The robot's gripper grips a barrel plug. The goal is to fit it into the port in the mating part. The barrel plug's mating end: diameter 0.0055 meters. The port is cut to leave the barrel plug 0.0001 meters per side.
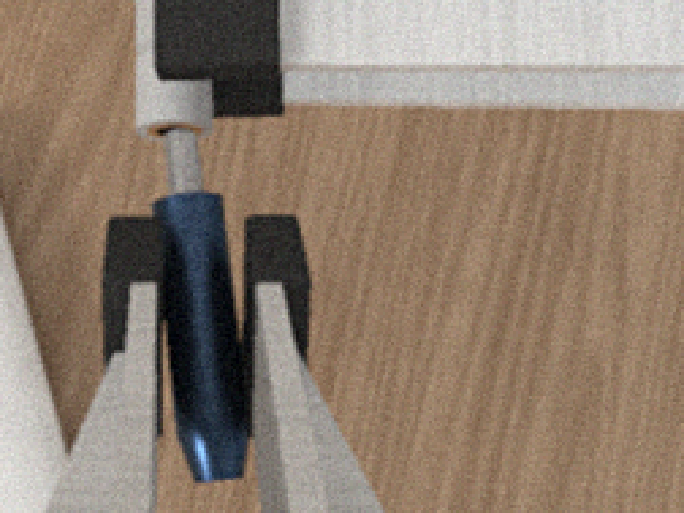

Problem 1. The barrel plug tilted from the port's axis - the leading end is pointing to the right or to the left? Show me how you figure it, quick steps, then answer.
Leading end at [179, 132]
50 mm back along its center line: [216, 460]
If it were straight, that would be at [181, 462]
The difference has a component of 35.1 px to the right
At about 6.87 px/mm, that's 35.1 / 6.87 = 5.1 mm
Its rear end leans asin(5.1 / 50) = 6° that way, so its leading end points to the left
Answer: left
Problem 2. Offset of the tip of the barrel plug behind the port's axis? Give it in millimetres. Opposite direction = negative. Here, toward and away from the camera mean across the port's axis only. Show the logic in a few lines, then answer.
Leading end at [179, 132], port at [174, 131]
Gap along the axis ≈ 1.8 mm
Pushed straight in, it lands at [179, 121]
Its miss has a component of 10.1 px toward the viewer
Scale that way ≈ 1.83 px/mm
Offset = 10.1 / 1.83 = 5.5 mm
Answer: -5.5
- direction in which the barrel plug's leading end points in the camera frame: [-0.10, -0.97, 0.23]
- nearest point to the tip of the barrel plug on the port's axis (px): [174, 142]
